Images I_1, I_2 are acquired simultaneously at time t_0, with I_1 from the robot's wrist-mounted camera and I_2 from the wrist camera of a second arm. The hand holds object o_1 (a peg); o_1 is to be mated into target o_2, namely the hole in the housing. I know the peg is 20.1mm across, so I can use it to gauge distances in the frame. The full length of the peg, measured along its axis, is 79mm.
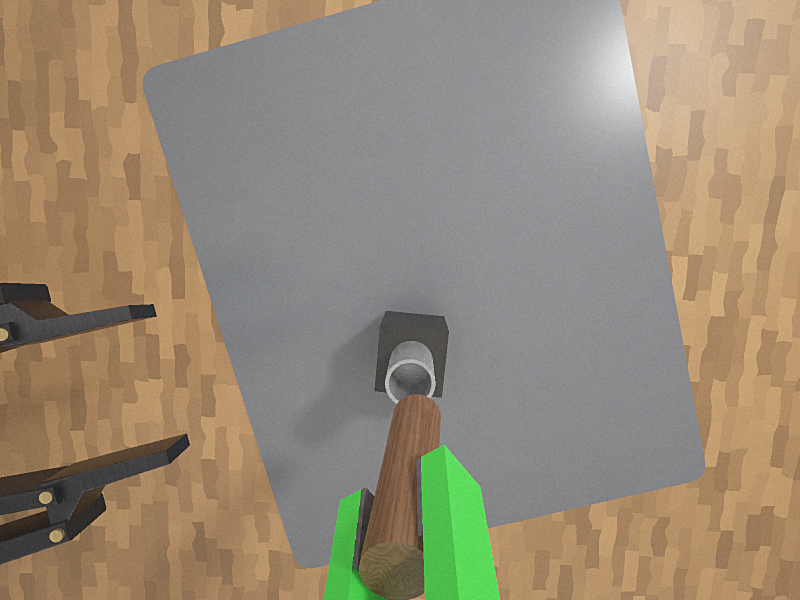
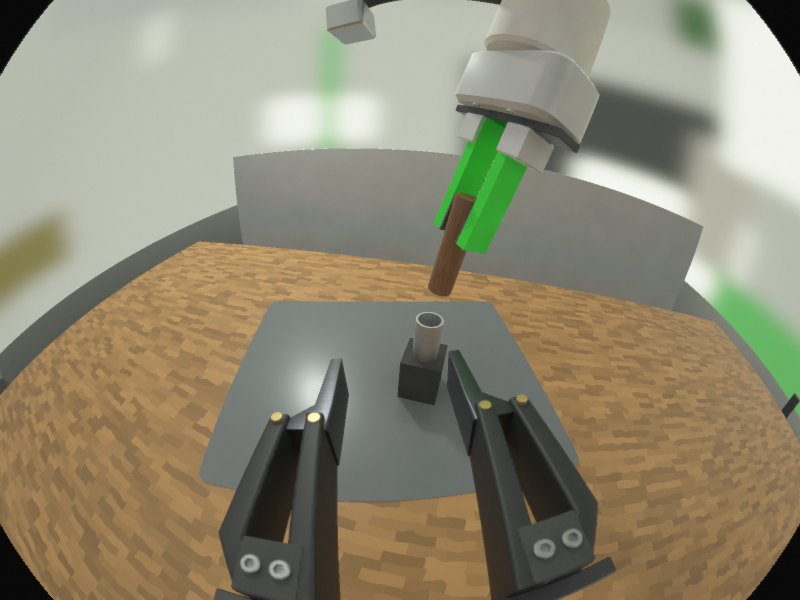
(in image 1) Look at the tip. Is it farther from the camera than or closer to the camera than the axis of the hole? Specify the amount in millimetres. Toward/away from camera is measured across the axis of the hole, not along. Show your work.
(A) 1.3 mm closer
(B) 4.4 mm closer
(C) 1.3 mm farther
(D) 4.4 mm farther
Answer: Image 1: tip at (417, 415), hole at (410, 383)
Image 2: tip at (439, 288), hole at (429, 319)
Let g be the gap along the axis, d the offset away from image 1's camera, and s the offset to the right in image 1
s ≈ 3.4 mm
In image 1 it looks 13.2 mm out along the axis: 0.31 g + 0.95 d - 0.02 s = 13.2
In image 2 it looks 25.8 mm out along the axis: 0.82 g - 0.02 d + 0.57 s = 25.8
Solving: g = 29.2 mm, d = 4.4 mm
Answer: D
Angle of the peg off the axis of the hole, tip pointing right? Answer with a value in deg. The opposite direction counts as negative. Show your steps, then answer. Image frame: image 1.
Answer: Tip at (417, 415)
50 mm back along its center line: (406, 497)
If it were straight, that would be at (416, 474)
The difference has a component of 10.1 px left
At about 3.11 px/mm, that's 10.1 / 3.11 = 3.2 mm
Its back end leans asin(3.2 / 50) = 4° that way, so its tip points right
Answer: 4
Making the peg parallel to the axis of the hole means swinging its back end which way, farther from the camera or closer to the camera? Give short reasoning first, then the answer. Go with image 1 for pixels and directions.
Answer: Tip at (417, 415)
50 mm back along its center line: (406, 497)
If it were straight, that would be at (416, 474)
The difference has a component of 23.8 px farther from the camera
At about 2.91 px/mm, that's 23.8 / 2.91 = 8.2 mm
Its back end leans asin(8.2 / 50) = 9° that way, so its tip points closer to the camera
Answer: Closer
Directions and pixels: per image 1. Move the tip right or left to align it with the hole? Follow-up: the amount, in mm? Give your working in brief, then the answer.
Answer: Tip at (417, 415), hole at (410, 383)
Gap along the axis ≈ 29.1 mm
Pushed straight in, it lands at (417, 392)
Its miss has a component of 7.1 px right
Scale that way ≈ 2.08 px/mm
Offset = 7.1 / 2.08 = 3.4 mm
Answer: Left, 3.4 mm
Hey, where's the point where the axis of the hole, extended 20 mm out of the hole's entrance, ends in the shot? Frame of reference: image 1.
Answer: (409, 397)
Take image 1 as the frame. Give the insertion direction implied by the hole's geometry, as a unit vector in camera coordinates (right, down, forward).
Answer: [0.02, -0.14, 0.99]
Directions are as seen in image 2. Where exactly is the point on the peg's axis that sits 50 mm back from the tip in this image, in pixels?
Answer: (458, 234)
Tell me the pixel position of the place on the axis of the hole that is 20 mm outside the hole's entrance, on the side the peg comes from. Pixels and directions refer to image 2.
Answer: (432, 299)
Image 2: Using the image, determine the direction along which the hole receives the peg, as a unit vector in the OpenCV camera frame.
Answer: [-0.05, 0.85, 0.52]
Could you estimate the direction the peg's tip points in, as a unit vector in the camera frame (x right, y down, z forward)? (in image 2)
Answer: [-0.20, 0.78, 0.59]
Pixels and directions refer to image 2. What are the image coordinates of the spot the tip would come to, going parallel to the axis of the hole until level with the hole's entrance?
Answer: (435, 318)
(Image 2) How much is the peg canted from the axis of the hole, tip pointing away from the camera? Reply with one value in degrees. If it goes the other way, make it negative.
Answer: 4
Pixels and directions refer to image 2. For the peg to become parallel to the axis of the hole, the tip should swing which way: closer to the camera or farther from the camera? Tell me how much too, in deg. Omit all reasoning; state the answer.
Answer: Closer, 4 degrees
